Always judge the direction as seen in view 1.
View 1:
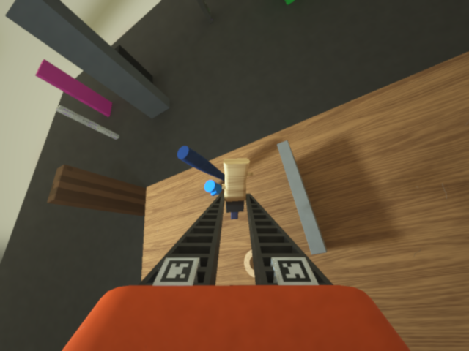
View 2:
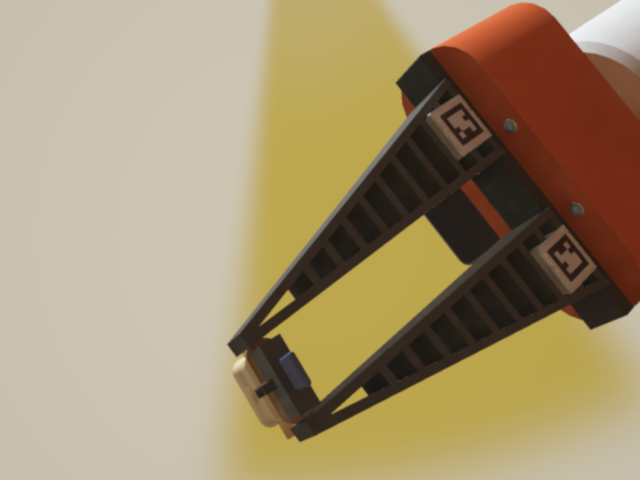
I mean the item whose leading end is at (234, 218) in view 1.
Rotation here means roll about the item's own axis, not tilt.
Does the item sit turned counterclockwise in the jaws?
Yes
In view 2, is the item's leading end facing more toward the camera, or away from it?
Toward
